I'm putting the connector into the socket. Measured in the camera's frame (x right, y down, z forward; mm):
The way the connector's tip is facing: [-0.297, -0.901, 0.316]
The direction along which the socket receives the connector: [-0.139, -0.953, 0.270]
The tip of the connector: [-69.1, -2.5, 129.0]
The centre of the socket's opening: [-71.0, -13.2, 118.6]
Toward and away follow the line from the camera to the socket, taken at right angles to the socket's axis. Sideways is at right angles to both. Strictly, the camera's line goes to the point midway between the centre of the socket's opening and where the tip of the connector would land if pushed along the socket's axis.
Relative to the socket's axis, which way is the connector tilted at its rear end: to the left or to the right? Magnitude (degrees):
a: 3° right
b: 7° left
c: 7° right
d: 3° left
c
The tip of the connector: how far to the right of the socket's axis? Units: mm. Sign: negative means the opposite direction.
+6.9
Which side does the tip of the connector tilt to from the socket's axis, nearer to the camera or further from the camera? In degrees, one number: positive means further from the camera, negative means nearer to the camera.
+7
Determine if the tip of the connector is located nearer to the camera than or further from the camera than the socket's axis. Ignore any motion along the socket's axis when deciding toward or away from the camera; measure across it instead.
further
